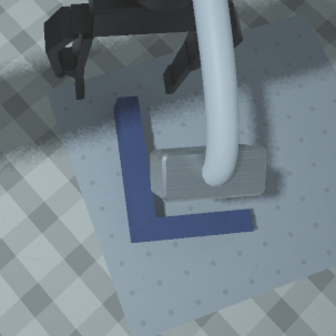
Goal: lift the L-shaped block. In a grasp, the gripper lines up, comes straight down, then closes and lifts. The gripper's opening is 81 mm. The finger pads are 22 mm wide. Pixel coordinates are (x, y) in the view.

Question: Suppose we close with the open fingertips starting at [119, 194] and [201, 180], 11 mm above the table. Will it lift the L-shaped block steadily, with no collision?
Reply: Yes
